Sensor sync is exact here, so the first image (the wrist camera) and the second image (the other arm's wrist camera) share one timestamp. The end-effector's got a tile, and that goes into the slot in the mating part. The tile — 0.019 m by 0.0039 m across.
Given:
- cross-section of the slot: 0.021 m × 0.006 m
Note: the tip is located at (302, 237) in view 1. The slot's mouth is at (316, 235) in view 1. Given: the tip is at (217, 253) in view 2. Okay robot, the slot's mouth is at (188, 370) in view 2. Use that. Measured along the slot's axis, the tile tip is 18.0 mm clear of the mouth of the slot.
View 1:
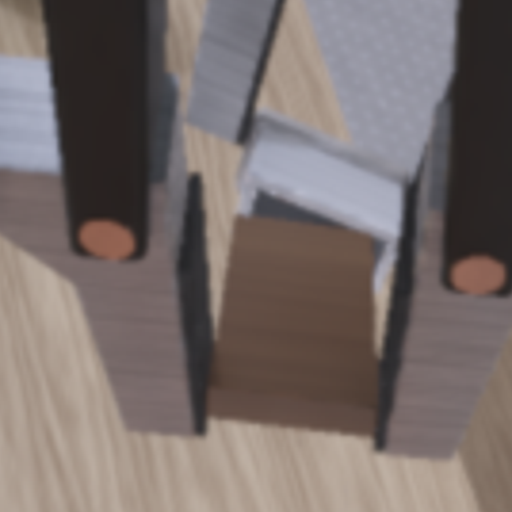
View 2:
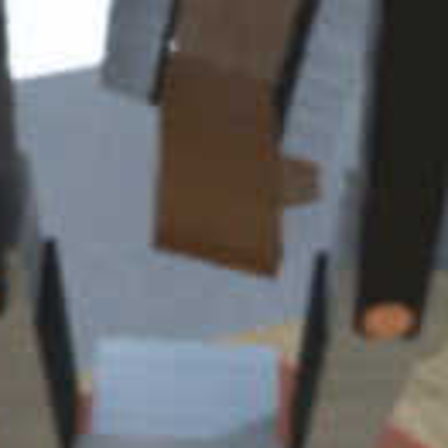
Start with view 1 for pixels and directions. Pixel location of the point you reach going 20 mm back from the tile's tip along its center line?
(298, 303)
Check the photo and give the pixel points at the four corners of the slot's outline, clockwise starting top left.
(257, 189), (387, 242), (372, 280), (245, 228)
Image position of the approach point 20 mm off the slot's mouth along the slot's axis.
(310, 292)
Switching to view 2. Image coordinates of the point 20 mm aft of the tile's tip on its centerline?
(217, 173)
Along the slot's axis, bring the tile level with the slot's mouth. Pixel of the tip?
(213, 335)
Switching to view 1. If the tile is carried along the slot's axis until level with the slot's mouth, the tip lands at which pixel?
(309, 188)
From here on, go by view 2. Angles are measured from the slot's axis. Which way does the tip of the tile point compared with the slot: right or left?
Right
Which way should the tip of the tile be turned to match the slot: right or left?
Left
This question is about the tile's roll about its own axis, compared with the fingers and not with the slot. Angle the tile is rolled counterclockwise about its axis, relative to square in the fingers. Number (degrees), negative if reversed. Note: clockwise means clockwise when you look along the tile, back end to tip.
-3
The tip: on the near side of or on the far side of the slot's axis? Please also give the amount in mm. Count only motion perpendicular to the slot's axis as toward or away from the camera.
5.9 mm to the near side
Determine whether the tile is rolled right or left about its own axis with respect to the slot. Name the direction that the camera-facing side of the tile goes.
Right
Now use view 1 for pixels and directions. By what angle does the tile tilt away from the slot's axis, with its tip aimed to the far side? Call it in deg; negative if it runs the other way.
0
